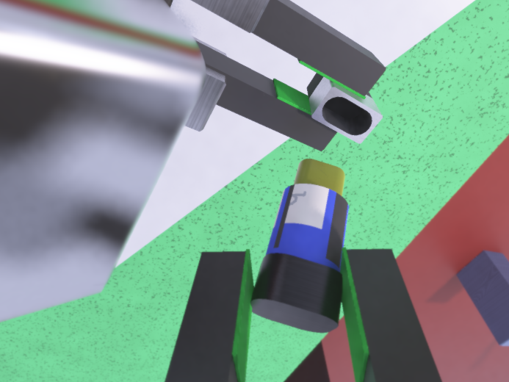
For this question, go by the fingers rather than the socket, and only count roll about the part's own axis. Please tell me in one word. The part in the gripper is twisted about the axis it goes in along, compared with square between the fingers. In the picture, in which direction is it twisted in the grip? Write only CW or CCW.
CW
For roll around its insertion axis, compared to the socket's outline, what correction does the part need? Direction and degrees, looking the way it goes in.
Clockwise 17.3°
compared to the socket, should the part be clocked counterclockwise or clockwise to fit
clockwise
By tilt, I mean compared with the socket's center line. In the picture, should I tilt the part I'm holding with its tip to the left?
Yes
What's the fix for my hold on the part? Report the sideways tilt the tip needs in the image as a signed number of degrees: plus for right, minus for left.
-18.2°
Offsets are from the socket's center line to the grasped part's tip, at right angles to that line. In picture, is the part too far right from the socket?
No
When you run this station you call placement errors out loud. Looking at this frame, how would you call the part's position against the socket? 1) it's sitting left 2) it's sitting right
1
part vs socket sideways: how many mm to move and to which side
15.1 mm, right
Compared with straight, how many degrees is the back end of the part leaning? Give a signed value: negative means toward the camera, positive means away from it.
+12.4°
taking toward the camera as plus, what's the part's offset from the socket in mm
-14.1 mm
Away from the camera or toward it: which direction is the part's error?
Away from the camera.
